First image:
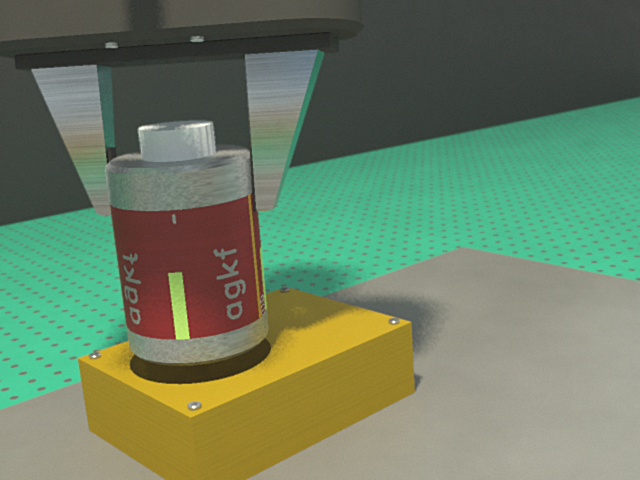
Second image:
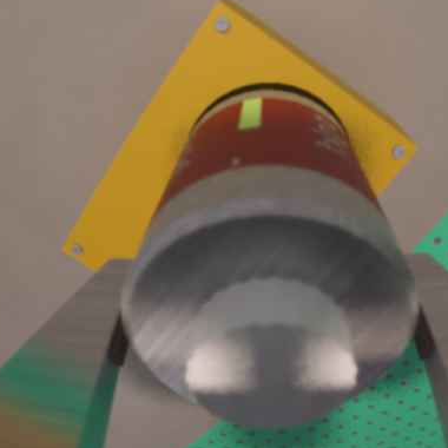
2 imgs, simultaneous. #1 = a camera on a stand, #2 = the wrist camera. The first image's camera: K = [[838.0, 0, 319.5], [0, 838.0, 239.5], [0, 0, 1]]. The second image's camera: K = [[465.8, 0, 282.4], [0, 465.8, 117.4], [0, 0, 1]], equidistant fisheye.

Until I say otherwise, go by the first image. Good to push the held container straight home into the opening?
Yes. It's lined up and straight, so guide it straight in.
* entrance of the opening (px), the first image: (200, 354)
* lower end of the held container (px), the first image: (199, 339)
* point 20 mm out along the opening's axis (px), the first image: (195, 310)
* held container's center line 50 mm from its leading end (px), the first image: (187, 225)
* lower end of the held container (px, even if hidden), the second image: (268, 173)
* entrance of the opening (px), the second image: (268, 165)
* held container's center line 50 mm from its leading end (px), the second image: (269, 255)
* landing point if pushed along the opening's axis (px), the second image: (268, 165)
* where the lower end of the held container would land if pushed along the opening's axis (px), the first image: (201, 354)
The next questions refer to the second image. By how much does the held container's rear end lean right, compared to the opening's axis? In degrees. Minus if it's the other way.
0
